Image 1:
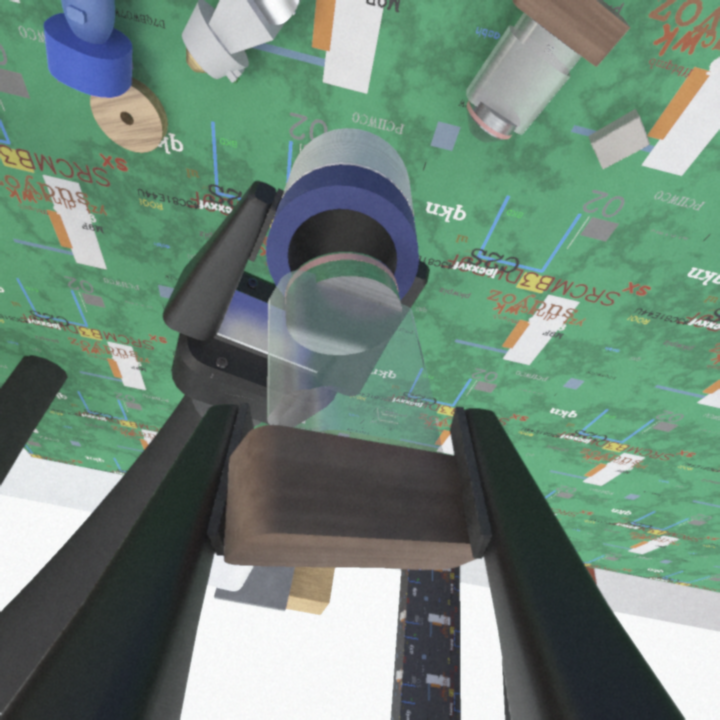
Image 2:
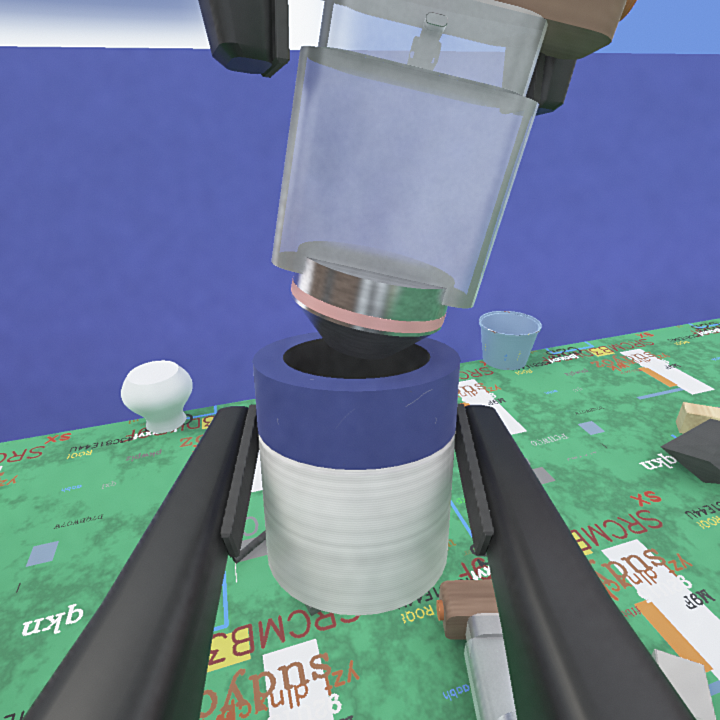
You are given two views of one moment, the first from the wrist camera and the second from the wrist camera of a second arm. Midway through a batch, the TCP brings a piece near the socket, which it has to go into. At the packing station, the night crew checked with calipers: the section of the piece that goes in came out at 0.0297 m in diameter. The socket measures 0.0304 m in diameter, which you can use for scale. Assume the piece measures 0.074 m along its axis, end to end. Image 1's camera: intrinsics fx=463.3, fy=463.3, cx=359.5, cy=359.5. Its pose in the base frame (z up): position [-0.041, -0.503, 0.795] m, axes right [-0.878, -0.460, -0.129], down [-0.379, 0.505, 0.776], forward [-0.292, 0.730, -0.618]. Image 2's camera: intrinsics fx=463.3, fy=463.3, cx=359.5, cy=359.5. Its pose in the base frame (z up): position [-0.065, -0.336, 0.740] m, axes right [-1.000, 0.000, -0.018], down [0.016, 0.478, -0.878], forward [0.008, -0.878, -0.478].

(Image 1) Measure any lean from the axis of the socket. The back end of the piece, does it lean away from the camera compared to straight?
Yes

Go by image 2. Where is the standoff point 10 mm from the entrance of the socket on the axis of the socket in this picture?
(356, 306)

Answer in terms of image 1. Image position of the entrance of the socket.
(342, 261)

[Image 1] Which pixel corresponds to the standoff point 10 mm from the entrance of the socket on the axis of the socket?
(340, 280)

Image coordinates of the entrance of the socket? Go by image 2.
(356, 354)

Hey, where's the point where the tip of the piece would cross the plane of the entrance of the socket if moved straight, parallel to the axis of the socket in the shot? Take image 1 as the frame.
(339, 268)

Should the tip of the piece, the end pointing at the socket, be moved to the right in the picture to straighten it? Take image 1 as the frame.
Yes

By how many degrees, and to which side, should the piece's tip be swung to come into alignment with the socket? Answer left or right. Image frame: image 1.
9 degrees, right

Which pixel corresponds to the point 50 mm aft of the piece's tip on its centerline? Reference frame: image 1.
(358, 436)

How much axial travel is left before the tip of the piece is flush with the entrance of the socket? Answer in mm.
3 mm

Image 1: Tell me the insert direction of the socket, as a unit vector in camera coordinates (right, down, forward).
[0.03, -0.67, 0.74]

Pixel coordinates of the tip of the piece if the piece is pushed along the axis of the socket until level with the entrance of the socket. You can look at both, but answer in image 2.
(358, 357)

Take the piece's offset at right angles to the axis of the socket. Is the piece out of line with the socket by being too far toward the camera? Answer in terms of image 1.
No

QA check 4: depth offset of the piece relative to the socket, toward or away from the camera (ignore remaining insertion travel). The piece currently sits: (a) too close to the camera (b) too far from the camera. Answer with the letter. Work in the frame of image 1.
b

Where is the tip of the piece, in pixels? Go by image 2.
(358, 343)

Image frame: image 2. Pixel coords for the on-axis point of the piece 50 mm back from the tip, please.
(424, 56)

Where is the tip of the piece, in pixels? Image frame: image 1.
(339, 274)

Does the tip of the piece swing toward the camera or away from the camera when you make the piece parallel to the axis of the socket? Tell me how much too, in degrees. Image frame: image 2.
toward, 6 degrees

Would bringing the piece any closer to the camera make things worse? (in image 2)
Yes

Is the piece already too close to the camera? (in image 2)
Yes
